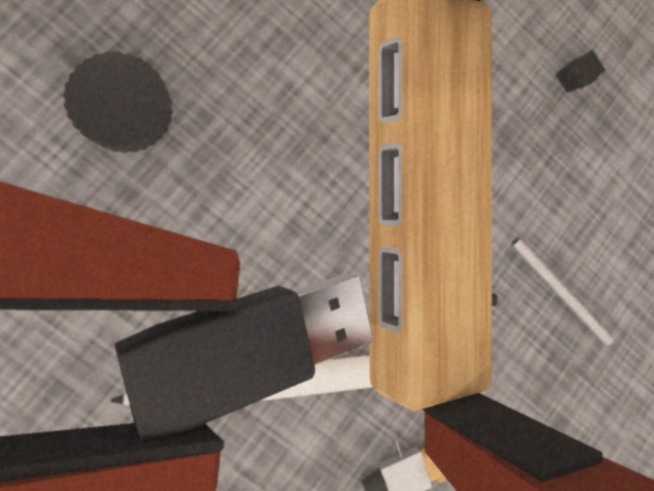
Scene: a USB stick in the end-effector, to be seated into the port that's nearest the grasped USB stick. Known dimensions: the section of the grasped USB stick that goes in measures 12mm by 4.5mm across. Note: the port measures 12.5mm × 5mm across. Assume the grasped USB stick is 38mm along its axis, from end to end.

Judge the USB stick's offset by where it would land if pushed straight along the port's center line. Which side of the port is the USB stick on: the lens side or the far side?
the far side

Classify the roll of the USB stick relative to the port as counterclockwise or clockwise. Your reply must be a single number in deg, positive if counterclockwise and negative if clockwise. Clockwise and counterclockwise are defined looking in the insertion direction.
2

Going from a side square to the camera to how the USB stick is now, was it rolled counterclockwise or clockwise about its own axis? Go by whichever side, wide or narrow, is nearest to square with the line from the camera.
Clockwise

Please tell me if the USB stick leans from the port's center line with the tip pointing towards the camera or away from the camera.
Towards

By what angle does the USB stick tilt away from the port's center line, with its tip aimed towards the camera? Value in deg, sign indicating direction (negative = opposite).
8

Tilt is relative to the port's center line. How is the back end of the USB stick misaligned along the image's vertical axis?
Tilted down

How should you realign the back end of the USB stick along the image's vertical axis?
Tilt it up

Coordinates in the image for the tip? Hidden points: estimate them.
(361,306)

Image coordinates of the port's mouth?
(389,288)

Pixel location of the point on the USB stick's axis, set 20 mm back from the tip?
(250,346)

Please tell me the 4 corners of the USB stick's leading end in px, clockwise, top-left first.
(348,272), (359,274), (374,342), (362,337)

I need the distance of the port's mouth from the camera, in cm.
10.1 cm

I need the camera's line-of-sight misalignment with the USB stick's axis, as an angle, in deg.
66

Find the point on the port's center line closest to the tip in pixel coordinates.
(367,291)

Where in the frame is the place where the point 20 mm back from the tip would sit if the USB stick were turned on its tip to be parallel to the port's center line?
(251,321)
